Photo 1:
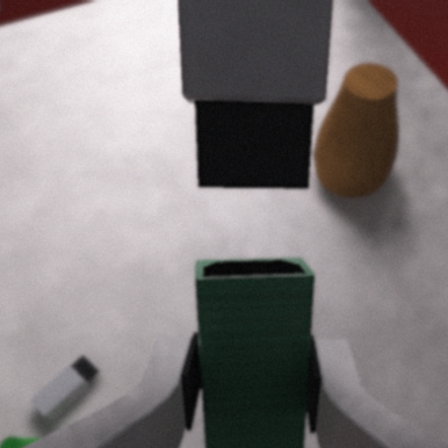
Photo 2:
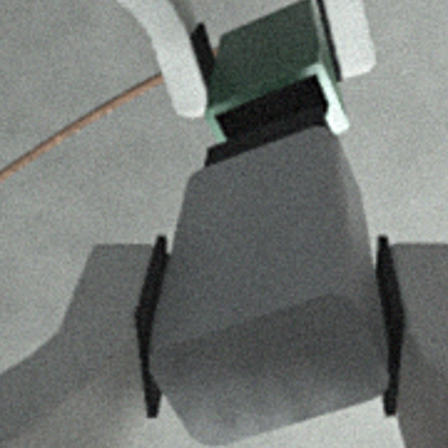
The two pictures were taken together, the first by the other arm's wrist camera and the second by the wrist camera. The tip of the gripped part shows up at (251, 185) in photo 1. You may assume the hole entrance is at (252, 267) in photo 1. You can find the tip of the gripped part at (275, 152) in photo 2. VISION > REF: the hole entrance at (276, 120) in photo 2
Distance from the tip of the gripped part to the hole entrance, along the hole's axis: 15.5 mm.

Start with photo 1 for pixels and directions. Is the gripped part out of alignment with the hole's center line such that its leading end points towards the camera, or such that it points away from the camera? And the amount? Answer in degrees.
0 degrees
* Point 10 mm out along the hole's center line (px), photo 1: (252, 215)
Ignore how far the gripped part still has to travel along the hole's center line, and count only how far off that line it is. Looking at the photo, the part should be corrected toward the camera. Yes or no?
No
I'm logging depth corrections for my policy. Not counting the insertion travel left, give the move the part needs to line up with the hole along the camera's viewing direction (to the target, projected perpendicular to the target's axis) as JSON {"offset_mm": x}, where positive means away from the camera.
{"offset_mm": 0.8}
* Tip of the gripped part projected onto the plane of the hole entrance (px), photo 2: (275, 115)
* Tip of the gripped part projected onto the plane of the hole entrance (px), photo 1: (251, 268)
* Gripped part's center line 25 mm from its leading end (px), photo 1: (253, 19)
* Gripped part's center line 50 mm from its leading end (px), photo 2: (270, 358)
